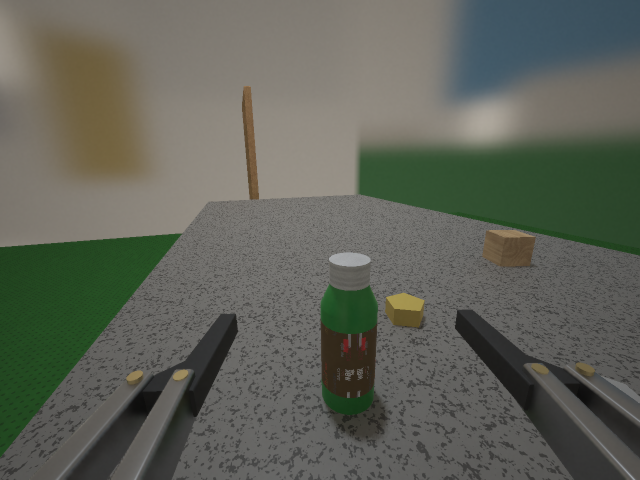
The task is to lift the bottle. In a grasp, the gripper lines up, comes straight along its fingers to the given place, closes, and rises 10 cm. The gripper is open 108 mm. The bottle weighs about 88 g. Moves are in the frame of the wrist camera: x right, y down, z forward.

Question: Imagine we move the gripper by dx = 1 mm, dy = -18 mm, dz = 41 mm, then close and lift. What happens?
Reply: A finger catches its edge, and pushes it aside.
